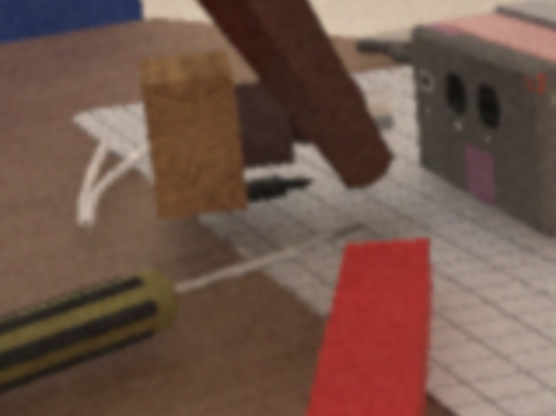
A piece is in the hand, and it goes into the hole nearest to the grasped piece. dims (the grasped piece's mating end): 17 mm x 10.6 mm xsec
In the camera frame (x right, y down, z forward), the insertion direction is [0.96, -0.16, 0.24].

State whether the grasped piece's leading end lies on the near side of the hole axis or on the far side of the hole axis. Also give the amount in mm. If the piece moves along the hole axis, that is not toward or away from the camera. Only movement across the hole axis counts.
Unclear from this view: probably between 6 mm to the near side and 8 mm to the far side. I'd look again from closer, or from another side.
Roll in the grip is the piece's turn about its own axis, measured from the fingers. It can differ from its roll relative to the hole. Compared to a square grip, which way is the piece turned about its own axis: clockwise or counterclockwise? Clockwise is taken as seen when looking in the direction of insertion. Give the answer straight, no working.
counterclockwise
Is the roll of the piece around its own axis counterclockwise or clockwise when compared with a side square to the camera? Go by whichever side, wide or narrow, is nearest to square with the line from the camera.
clockwise
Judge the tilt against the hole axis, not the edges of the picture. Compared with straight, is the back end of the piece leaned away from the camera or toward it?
Away from the camera
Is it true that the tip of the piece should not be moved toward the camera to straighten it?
Yes
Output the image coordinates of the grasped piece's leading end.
(389, 109)
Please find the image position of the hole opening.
(455, 93)
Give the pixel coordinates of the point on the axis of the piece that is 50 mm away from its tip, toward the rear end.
(207, 130)
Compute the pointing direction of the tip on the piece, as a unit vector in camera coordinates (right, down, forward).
[0.99, -0.12, 0.06]
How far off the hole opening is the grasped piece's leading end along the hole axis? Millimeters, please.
20 mm
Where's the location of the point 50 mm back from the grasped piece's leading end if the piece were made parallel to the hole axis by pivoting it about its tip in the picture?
(211, 133)
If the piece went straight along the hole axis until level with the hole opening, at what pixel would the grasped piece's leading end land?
(457, 99)
